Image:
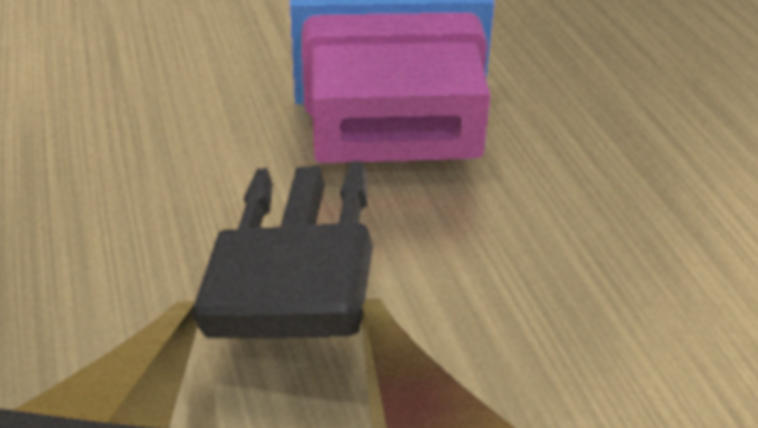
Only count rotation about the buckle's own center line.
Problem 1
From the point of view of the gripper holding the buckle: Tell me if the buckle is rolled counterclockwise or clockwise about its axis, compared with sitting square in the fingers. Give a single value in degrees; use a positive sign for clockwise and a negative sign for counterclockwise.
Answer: -12
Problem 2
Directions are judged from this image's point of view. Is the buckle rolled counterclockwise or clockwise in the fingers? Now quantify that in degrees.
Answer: 12 degrees counterclockwise
